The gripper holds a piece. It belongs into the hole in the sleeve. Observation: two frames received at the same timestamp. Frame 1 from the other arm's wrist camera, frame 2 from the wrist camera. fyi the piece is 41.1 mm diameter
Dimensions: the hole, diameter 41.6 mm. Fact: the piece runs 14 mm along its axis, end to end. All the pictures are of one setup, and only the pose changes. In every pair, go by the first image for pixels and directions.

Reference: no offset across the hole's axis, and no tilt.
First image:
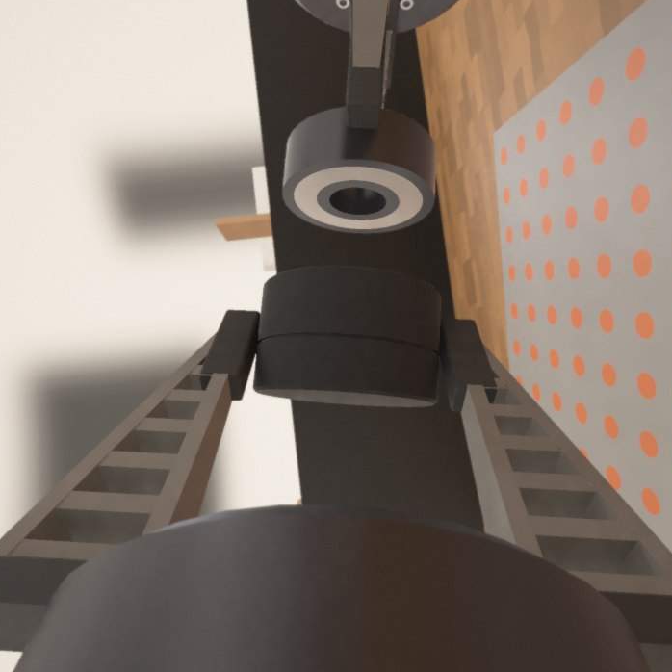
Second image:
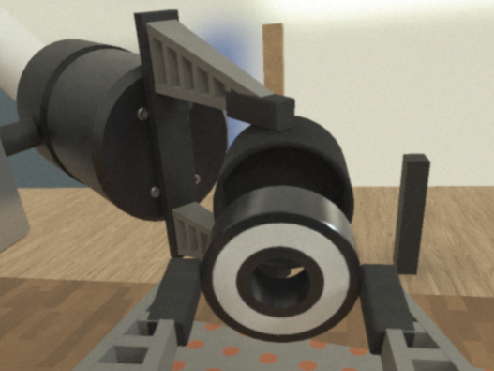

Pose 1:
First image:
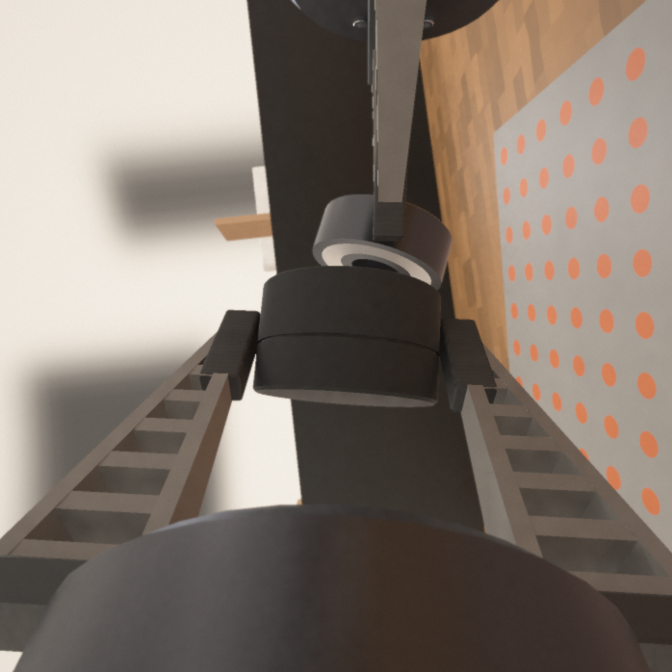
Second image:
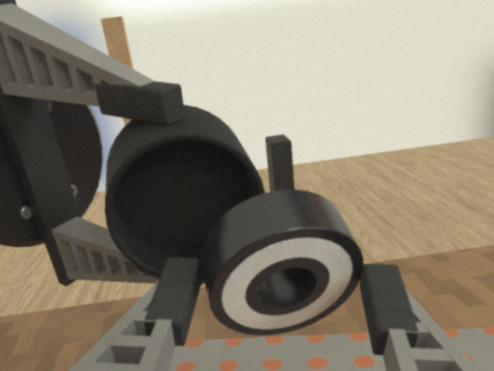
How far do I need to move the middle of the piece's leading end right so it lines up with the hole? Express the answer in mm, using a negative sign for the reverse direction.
-6.4

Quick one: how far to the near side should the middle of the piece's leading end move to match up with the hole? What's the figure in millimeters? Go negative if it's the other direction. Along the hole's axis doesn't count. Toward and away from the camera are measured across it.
21.1
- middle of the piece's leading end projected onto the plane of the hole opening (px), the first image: (372, 316)
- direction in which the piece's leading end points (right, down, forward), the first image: [-0.28, 0.94, -0.17]

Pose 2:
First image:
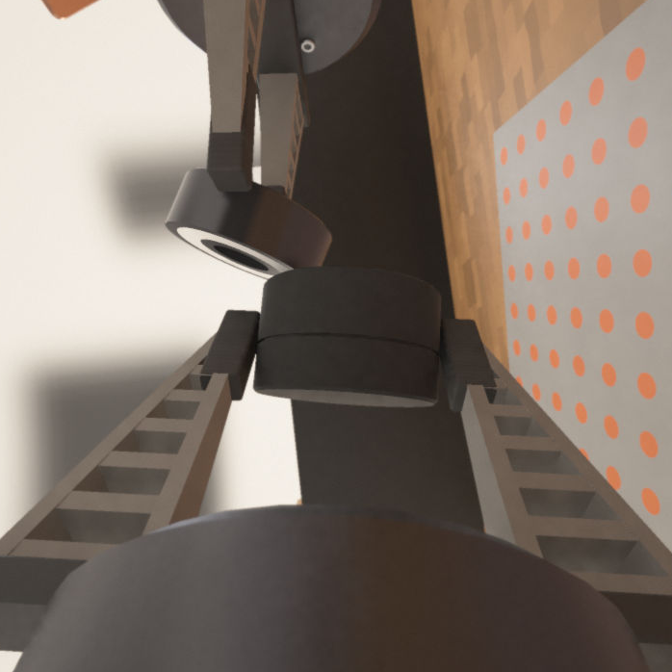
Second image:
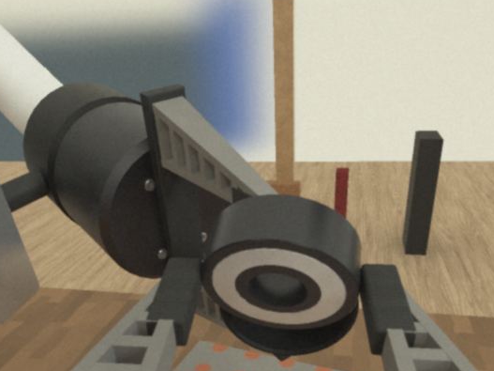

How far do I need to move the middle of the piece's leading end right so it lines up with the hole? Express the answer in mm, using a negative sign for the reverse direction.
29.7

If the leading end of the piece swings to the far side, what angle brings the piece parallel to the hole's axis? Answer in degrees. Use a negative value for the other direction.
-7.9
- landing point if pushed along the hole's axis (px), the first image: (238, 287)
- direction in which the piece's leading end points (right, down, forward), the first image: [-0.36, 0.93, -0.07]
